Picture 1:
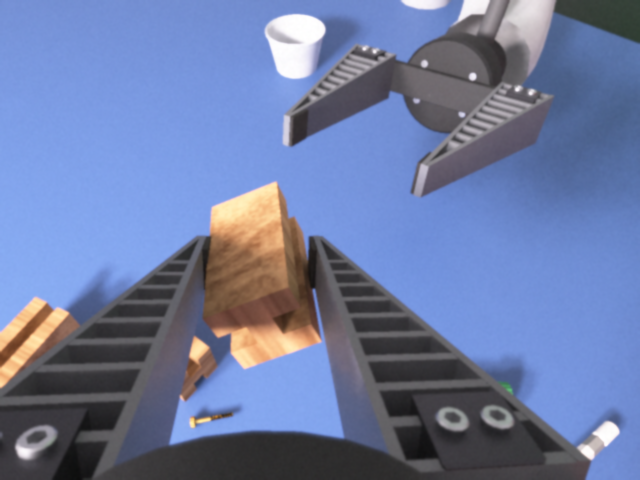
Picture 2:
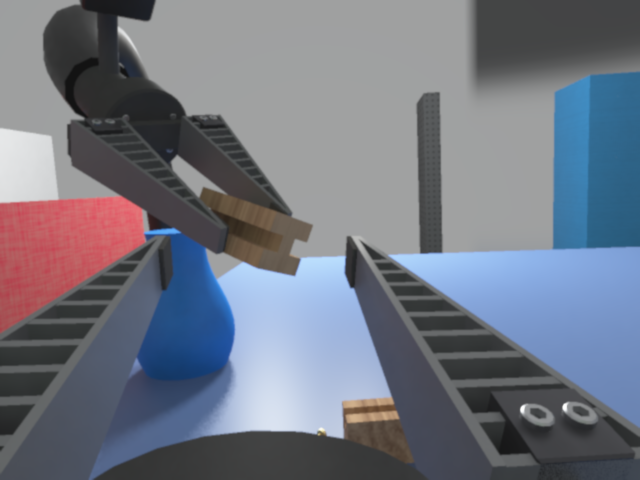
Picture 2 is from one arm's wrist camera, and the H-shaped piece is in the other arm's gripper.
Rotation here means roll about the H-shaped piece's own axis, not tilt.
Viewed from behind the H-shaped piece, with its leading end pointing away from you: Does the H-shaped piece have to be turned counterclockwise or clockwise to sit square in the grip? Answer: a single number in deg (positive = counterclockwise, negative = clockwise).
-25
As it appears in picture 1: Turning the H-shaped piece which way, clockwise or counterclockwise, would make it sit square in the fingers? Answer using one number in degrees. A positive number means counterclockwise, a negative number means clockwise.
-25
